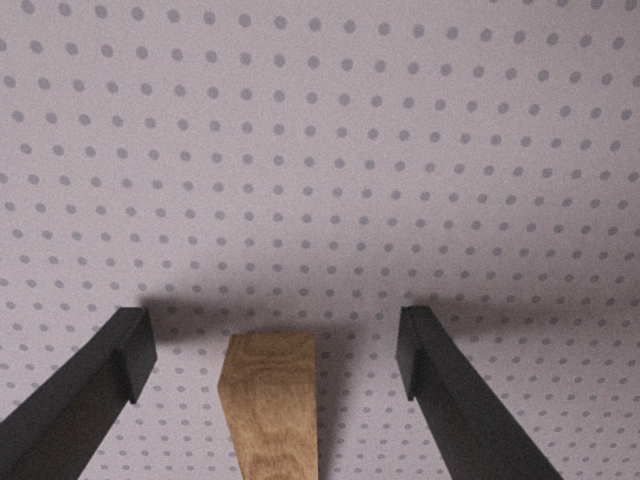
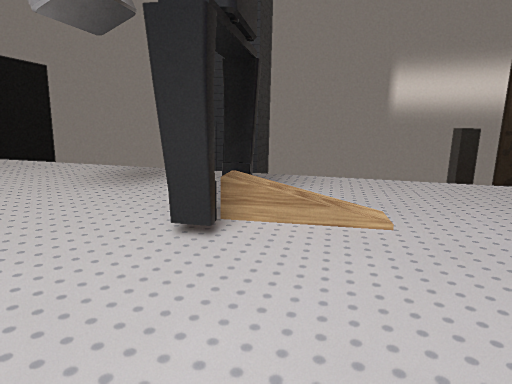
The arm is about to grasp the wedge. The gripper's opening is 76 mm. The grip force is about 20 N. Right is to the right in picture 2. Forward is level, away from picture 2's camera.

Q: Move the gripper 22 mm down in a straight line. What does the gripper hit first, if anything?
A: The table
